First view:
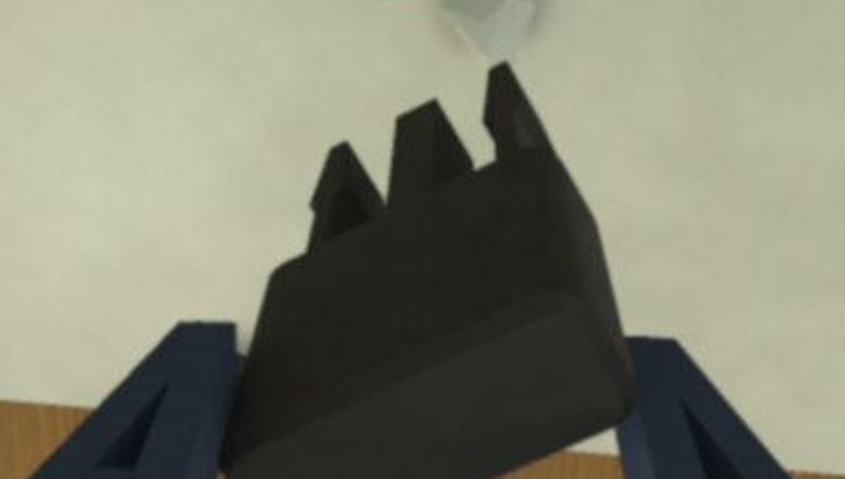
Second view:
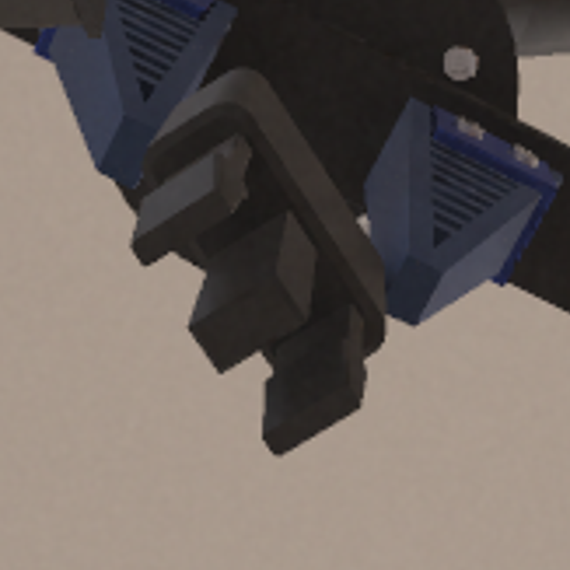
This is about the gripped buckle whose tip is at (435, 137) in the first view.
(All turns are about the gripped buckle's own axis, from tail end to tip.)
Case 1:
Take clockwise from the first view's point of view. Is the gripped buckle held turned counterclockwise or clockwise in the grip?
Counterclockwise
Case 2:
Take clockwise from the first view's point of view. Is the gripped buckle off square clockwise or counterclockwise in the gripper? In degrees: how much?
Counterclockwise, 31°
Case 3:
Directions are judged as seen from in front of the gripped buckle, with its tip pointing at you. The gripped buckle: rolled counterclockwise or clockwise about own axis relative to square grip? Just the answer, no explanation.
Clockwise
